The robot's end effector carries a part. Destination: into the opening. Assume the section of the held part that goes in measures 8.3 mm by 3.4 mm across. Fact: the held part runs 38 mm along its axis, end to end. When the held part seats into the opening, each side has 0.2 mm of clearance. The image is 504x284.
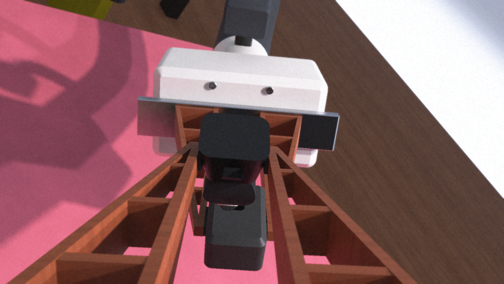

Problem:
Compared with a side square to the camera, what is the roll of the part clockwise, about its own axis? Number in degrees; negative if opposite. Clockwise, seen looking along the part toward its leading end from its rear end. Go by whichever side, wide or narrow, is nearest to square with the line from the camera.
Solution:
-2

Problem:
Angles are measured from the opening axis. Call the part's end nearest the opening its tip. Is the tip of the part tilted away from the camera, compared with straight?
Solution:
Yes

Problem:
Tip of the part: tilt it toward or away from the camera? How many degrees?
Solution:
Toward, 8°

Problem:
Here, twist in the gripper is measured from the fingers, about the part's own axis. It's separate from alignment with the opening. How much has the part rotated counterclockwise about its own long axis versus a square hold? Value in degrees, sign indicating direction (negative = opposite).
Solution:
0

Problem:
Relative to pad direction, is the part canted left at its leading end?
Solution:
Yes

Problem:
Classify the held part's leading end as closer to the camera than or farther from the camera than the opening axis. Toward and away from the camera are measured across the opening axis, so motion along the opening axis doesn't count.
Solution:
Closer

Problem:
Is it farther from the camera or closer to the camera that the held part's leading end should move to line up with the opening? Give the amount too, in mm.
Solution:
8.3 mm farther
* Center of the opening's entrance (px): [233, 206]
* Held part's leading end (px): [227, 209]
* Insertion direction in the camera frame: [-0.10, 0.79, 0.61]
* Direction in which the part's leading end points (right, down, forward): [-0.10, 0.69, 0.71]
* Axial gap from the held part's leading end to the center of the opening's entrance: 6.9 mm
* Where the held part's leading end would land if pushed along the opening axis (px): [226, 221]
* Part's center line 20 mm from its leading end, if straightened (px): [231, 167]
